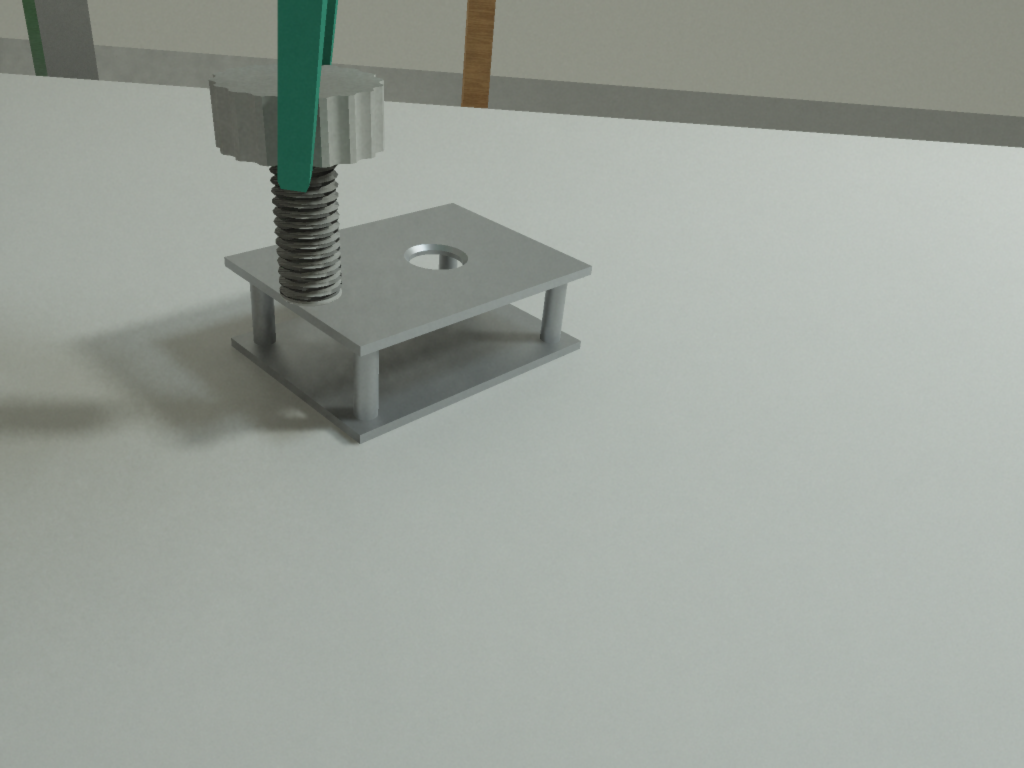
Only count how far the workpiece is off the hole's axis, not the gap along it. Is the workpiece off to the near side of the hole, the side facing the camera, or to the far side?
near

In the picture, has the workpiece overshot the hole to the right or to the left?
It has overshot to the left.

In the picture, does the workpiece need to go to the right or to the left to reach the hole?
It needs to go to the right.

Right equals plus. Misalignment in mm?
-25.8 mm

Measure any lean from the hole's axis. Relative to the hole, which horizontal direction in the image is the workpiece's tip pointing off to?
Right

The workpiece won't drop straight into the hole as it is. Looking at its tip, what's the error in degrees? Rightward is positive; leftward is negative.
+2°

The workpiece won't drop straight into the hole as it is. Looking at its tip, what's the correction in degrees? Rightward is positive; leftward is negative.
-2°
